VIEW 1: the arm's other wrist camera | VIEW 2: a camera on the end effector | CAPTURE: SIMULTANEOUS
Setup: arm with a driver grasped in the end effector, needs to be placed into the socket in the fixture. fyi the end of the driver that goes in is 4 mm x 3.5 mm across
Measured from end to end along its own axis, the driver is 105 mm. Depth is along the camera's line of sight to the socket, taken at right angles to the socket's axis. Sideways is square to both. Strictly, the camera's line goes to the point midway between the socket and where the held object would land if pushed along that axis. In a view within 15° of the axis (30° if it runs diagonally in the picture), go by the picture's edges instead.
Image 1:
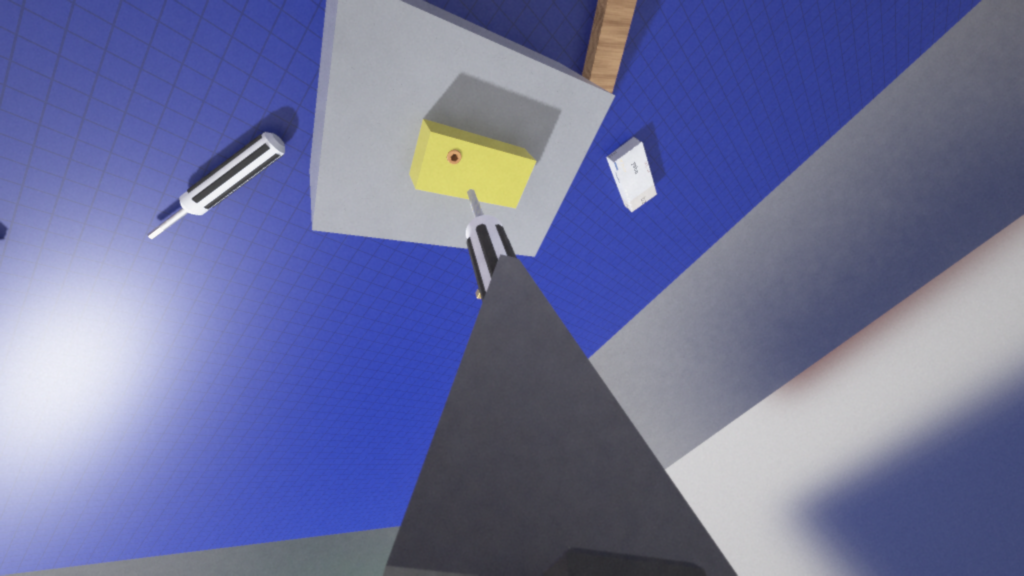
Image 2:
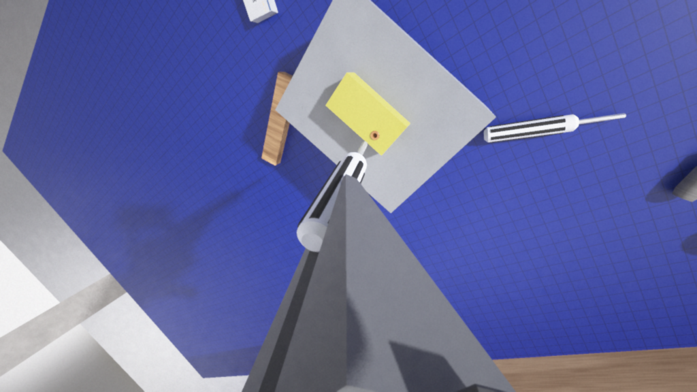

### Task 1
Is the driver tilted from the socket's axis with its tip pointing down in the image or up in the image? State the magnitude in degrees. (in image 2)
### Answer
Up, 6°
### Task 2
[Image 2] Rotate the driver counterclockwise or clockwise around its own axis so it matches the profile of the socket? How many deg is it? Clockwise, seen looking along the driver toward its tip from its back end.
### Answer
Unclear from this view: somewhere between 16° clockwise and 16° counterclockwise. I'd look again from closer, or from another side.
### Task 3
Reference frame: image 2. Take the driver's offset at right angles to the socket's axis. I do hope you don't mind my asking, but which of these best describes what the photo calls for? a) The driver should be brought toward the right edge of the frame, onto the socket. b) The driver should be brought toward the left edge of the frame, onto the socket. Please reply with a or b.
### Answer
b
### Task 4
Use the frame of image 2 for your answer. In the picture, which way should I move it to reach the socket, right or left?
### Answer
left
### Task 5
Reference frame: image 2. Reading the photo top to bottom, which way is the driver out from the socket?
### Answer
Toward the top
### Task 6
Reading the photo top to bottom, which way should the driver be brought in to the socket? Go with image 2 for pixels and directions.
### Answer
Toward the bottom
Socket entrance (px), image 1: [454, 157]
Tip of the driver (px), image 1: [471, 192]
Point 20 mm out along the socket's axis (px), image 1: [465, 175]
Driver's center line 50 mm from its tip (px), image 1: [492, 253]
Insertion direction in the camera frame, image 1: [-0.37, -0.65, 0.66]
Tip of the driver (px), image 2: [364, 143]
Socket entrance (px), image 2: [374, 135]
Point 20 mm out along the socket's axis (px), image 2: [367, 141]
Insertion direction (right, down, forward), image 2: [0.34, -0.41, 0.85]
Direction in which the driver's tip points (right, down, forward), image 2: [0.22, -0.51, 0.83]
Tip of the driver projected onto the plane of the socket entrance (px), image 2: [377, 134]
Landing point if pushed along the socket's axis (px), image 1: [452, 161]
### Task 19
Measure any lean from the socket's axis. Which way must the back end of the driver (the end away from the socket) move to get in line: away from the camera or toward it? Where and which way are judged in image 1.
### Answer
Away from the camera
